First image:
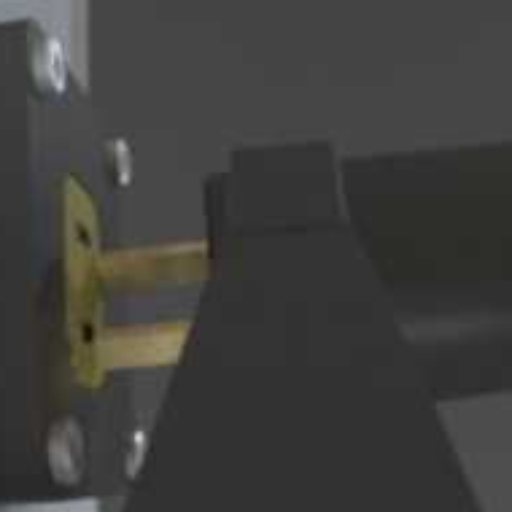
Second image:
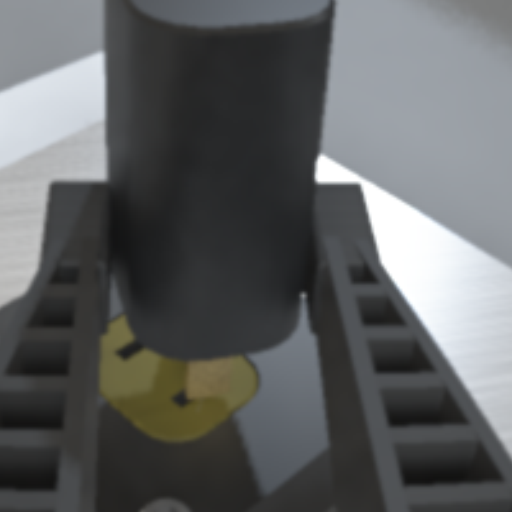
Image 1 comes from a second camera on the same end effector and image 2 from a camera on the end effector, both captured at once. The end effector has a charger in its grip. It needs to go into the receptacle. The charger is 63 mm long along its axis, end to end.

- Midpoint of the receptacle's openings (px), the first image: [85, 283]
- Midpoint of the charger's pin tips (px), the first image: [97, 311]
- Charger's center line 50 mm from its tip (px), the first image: [480, 267]
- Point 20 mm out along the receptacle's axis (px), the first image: [242, 269]
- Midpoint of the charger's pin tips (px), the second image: [196, 365]
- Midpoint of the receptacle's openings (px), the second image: [165, 367]
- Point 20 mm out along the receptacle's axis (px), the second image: [166, 268]
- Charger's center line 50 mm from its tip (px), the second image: [210, 68]
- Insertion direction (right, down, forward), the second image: [0.00, 0.79, 0.61]
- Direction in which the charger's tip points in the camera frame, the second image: [-0.01, 0.82, 0.58]
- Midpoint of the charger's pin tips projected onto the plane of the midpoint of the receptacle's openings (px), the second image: [196, 367]
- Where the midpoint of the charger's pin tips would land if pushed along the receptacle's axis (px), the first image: [93, 311]
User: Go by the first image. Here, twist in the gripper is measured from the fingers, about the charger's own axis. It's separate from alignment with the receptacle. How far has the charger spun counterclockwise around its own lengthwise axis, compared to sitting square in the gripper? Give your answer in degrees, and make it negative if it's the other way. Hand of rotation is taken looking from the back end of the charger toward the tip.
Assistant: 12
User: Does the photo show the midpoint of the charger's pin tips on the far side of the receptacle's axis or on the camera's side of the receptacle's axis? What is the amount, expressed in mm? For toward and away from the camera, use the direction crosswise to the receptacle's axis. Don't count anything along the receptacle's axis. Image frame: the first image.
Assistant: Far side, 3.0 mm
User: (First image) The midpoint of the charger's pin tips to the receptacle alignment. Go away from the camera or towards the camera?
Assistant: Towards
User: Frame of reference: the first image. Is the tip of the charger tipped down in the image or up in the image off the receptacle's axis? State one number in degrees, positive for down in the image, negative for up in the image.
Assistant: 1
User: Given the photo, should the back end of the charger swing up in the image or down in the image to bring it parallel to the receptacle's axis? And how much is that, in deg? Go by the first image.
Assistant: Down, 1°
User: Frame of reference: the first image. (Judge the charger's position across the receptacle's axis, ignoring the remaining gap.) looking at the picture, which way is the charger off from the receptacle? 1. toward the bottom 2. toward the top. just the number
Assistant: 1
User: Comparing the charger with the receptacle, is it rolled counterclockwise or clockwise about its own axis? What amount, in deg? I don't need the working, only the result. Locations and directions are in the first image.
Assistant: Clockwise, 30°
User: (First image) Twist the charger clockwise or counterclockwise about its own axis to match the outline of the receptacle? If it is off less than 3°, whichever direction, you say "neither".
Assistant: Counterclockwise
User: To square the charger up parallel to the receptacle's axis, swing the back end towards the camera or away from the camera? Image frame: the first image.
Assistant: Towards
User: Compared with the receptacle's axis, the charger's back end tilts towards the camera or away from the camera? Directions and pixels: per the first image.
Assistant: Away
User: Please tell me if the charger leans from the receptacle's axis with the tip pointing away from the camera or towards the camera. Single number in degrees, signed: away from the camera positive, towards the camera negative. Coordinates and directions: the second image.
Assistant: -3
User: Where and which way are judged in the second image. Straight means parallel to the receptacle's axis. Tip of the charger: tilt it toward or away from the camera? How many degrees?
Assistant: Away, 3°
